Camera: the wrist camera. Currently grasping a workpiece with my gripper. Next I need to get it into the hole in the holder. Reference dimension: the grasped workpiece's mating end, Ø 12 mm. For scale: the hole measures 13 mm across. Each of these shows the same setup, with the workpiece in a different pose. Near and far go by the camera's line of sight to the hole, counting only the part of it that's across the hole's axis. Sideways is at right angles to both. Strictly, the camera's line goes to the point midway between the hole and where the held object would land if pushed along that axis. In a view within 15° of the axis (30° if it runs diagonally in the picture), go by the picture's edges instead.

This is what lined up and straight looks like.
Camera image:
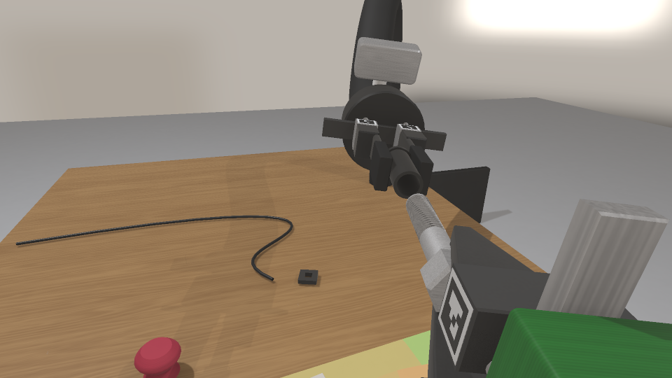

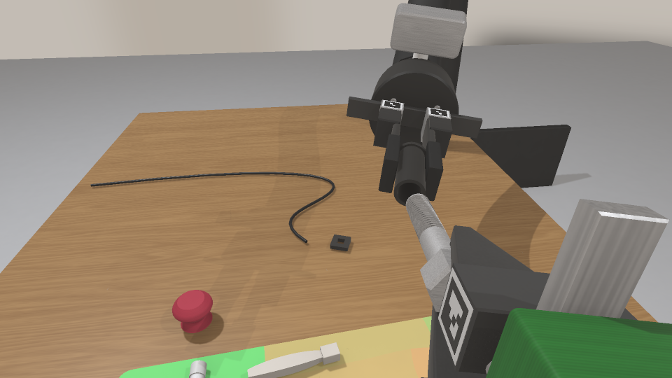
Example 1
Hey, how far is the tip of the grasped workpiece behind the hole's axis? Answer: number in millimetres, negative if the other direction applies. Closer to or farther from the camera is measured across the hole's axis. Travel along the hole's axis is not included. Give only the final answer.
-1
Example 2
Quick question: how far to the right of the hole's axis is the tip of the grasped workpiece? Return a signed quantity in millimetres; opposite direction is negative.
4
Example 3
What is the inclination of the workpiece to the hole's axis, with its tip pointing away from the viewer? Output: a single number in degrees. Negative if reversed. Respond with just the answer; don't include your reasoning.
8
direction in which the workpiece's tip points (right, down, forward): [0.00, -0.38, 0.93]
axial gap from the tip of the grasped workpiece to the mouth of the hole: 12 mm

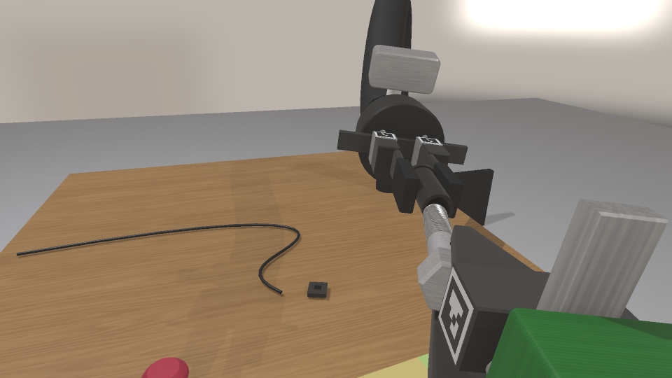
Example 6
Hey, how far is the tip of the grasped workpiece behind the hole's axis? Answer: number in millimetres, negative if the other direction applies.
-3
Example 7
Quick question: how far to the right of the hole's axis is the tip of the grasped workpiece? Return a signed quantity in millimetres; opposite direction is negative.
-3
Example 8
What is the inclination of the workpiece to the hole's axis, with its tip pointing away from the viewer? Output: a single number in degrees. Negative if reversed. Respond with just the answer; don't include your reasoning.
9
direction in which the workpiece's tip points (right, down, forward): [0.16, -0.29, 0.94]
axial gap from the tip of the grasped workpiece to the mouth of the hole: 8 mm

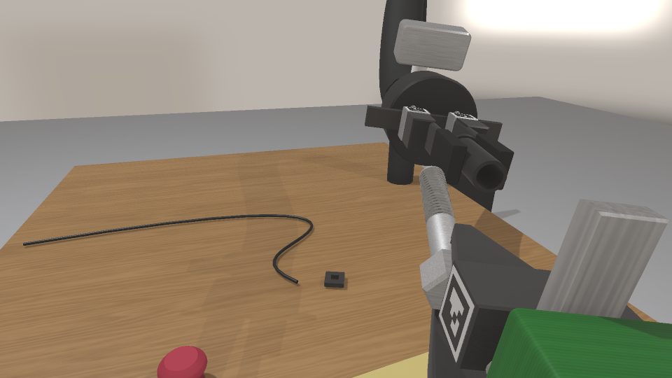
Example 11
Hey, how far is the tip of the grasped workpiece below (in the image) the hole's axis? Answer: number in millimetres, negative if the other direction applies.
-1
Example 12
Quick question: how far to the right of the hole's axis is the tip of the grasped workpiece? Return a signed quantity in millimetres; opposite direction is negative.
-29
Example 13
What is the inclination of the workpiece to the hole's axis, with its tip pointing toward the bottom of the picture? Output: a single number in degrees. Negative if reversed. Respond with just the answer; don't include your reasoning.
-14
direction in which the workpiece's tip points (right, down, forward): [0.09, -0.59, 0.80]
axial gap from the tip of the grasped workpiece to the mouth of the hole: 2 mm

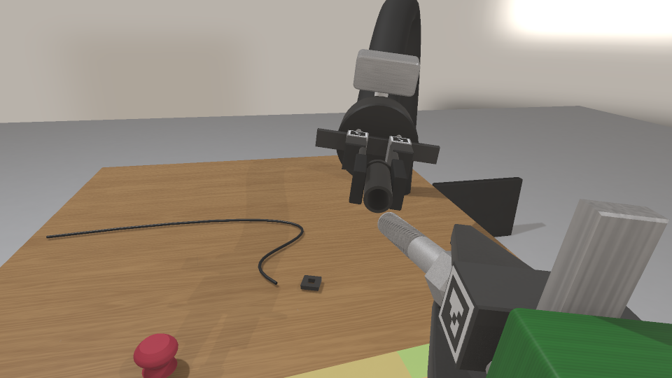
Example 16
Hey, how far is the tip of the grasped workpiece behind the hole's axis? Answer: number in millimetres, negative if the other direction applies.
2
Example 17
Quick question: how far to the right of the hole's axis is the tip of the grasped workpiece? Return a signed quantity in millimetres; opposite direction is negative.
5
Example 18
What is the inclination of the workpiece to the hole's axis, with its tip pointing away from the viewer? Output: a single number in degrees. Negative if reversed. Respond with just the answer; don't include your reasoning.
6
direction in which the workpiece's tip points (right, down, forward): [-0.26, -0.23, 0.94]
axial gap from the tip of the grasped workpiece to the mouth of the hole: 27 mm

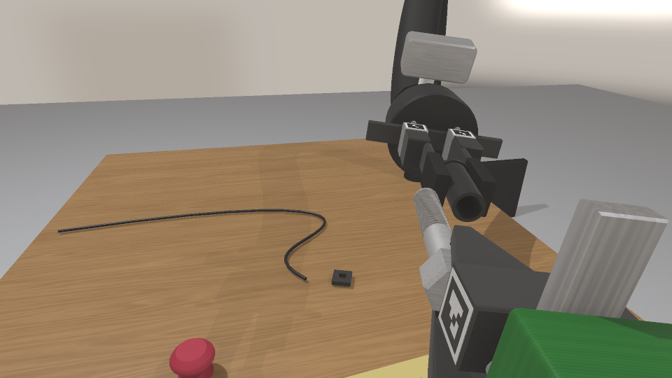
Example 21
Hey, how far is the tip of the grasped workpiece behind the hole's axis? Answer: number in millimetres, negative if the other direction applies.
-15
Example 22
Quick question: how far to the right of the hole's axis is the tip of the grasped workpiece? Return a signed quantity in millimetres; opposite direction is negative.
-18
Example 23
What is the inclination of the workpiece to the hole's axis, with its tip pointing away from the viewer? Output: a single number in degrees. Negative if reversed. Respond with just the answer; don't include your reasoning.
-1
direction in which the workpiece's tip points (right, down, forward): [0.07, -0.42, 0.90]
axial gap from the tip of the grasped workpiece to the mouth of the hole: 2 mm

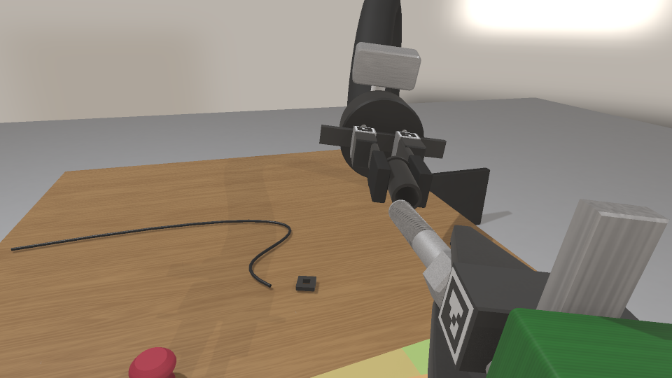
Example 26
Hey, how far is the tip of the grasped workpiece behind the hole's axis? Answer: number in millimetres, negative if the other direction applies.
-4
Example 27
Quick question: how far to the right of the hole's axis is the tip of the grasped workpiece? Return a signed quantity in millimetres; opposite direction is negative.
-6
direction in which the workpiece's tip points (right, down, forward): [-0.16, -0.33, 0.93]
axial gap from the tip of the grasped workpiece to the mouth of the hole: 18 mm

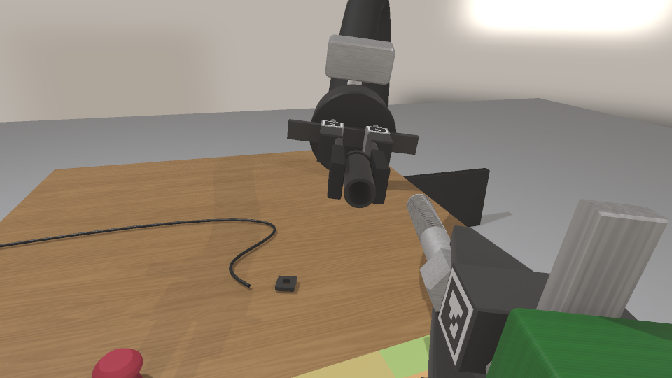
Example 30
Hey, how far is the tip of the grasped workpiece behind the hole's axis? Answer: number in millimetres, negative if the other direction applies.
11
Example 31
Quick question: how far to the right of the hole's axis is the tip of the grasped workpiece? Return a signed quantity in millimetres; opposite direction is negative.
27
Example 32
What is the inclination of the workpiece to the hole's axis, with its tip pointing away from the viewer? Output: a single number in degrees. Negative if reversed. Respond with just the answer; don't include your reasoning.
0
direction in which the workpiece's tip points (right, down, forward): [0.01, -0.38, 0.93]
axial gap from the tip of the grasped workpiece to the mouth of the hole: 7 mm
